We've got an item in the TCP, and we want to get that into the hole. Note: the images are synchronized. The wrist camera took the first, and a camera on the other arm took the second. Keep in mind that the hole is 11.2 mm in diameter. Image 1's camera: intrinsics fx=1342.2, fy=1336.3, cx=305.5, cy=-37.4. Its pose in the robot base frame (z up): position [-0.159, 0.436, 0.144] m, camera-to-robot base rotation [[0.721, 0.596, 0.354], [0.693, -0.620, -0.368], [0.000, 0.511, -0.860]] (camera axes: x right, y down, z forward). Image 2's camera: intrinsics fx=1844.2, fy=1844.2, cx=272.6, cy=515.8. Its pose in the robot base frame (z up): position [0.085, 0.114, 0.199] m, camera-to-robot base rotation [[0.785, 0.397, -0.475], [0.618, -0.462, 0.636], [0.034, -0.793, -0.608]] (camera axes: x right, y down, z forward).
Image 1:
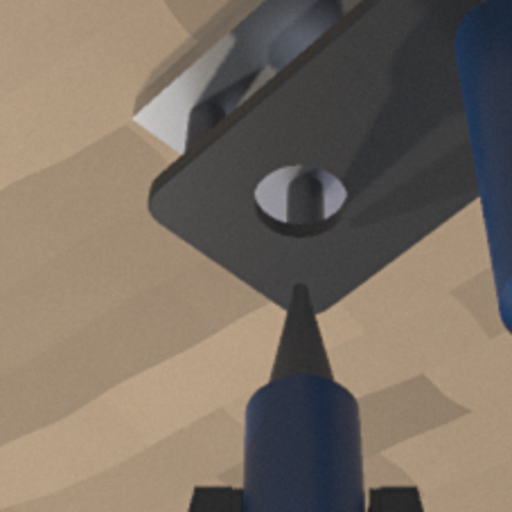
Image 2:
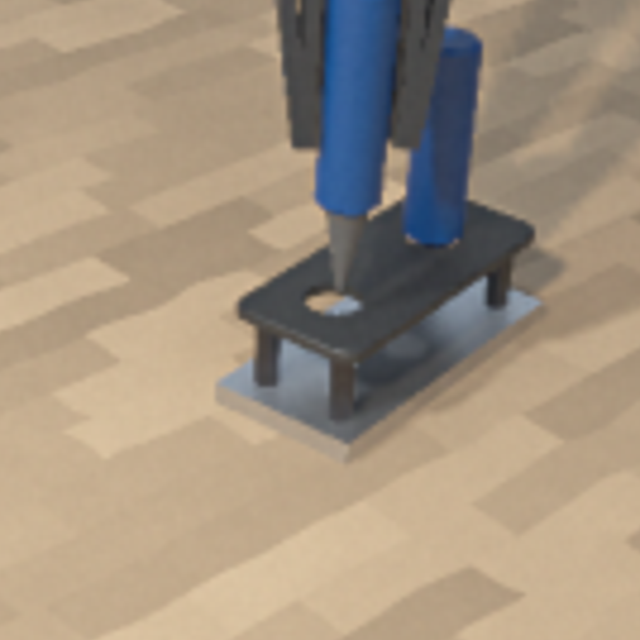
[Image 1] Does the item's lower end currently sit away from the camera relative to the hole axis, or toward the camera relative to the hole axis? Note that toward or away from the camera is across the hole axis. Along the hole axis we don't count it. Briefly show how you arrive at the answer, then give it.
Image 1: leading end at (300, 288), hole at (300, 202)
Image 2: leading end at (340, 288), hole at (333, 298)
Let g be the gap along the axis, d the offset away from image 1's camera, and s the offset to the right in image 1
s ≈ 0.0 mm
In image 1 it looks 10.0 mm out along the axis: 0.65 g + 0.76 d = 10.0
In image 2 it looks 1.8 mm out along the axis: 0.86 g - 0.5 d + 0.08 s = 1.8
Solving: g = 6.5 mm, d = 7.6 mm
=> away

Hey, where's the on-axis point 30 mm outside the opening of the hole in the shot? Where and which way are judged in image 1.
(299, 402)

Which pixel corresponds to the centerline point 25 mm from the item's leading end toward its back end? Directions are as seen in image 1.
(303, 466)

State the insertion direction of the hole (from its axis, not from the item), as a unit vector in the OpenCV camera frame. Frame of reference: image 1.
[0.00, -0.51, 0.86]

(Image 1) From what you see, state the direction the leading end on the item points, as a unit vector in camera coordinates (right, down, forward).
[-0.02, -0.51, 0.86]

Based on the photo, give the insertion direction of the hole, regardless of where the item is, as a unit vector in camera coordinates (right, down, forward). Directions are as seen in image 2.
[-0.03, 0.79, 0.61]

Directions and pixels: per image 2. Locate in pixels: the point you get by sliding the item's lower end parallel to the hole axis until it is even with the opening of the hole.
(338, 319)

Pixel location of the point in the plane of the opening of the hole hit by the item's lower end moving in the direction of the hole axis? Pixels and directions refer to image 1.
(300, 249)

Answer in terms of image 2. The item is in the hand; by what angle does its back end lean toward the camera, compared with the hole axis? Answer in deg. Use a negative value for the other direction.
0

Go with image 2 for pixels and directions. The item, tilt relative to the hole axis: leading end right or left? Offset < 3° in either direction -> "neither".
neither
